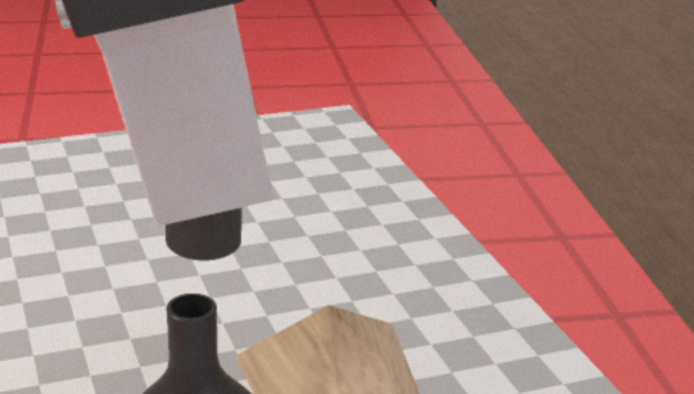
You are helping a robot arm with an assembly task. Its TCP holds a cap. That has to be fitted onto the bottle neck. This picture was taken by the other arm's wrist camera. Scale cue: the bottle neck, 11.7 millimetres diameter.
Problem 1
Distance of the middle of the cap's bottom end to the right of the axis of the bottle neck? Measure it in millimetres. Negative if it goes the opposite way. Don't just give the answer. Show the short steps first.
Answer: Lower end at [203, 240], bottle neck at [191, 306]
Gap along the axis ≈ 17.4 mm
Pushed straight on, it lands at [205, 306]
Its miss has a component of 13.8 px to the right
Scale that way ≈ 4.35 px/mm
Offset = 13.8 / 4.35 = 3.2 mm
So: +3.2

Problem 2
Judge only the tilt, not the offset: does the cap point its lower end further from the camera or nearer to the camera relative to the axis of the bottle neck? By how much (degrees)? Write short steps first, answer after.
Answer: Lower end at [203, 240]
10 mm back along its center line: [203, 201]
If it were straight, that would be at [202, 200]
The difference has a component of 0.6 px nearer to the camera
At about 2.22 px/mm, that's 0.6 / 2.22 = 0.3 mm
Its top leans asin(0.3 / 10) = 2° that way, so its lower end points further from the camera
So: further, 2 degrees

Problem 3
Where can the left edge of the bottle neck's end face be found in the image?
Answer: [166, 307]

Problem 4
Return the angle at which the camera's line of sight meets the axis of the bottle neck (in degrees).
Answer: 56 degrees

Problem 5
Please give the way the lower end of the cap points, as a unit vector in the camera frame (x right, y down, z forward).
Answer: [-0.06, 0.81, 0.59]
